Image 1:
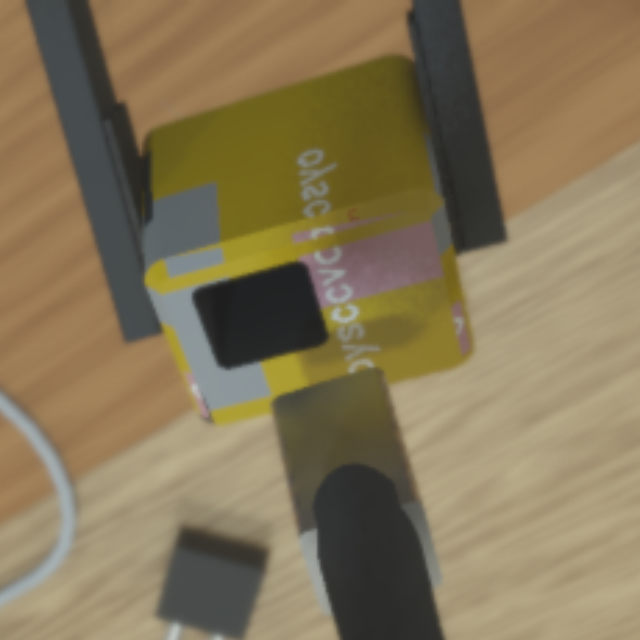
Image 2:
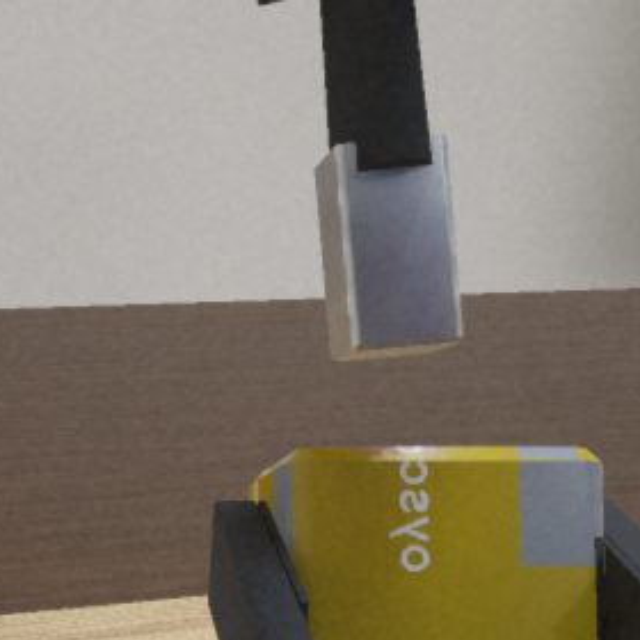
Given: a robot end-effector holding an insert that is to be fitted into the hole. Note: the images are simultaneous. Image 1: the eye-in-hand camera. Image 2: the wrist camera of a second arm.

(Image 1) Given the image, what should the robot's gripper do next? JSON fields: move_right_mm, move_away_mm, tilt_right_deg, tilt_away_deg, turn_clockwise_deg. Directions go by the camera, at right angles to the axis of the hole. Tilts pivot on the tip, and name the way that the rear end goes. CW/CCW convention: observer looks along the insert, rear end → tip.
{"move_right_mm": -6.6, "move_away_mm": -4.8, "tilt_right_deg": -4, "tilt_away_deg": 6, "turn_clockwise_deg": -1}
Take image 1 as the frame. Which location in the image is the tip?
(336, 422)
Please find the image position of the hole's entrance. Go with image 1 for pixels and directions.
(261, 317)
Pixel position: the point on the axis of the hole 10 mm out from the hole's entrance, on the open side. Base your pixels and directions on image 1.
(266, 382)
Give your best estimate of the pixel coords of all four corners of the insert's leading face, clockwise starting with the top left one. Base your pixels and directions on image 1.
(270, 397), (379, 364), (400, 445), (295, 476)
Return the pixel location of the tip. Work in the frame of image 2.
(395, 352)
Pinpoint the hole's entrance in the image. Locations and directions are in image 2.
(467, 458)
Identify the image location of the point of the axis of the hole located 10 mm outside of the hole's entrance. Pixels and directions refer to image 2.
(466, 362)
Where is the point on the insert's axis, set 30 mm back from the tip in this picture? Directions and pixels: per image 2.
(371, 71)
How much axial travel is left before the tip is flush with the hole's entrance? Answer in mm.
12.2 mm
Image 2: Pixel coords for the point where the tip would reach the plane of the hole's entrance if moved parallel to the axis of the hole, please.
(396, 465)
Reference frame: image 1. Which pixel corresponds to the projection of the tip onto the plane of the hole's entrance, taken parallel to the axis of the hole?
(326, 341)
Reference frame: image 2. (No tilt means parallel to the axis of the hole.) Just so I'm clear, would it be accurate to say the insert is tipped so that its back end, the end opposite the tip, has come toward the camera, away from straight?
Yes
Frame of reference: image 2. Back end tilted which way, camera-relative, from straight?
Toward the camera.
